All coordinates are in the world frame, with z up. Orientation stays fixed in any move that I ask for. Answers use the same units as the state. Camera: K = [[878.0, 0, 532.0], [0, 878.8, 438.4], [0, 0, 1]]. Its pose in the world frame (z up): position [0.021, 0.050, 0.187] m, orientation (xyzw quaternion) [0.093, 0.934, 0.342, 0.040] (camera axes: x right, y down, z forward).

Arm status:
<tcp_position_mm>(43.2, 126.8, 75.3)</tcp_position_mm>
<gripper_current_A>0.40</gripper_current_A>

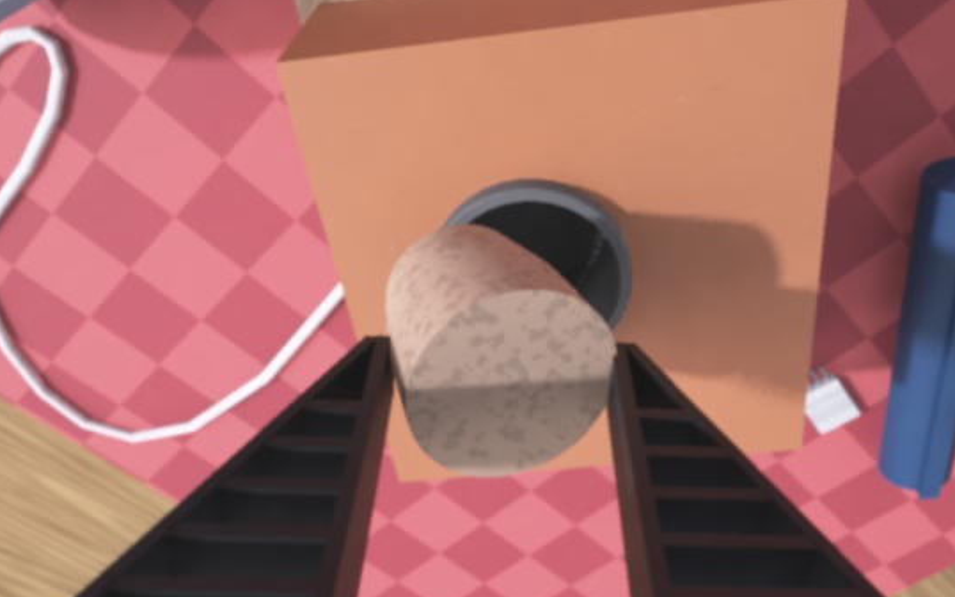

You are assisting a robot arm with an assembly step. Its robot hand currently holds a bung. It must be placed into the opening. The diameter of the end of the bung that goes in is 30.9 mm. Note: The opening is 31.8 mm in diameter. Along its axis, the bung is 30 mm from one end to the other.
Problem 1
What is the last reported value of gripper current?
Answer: 0.40 A
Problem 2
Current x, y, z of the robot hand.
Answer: (43.2, 126.8, 75.3)
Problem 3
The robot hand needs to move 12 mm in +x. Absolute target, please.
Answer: (55.2, 126.8, 75.3)
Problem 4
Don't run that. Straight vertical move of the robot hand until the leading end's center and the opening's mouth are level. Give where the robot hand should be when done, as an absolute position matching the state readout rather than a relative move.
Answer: (43.2, 126.8, 70.8)
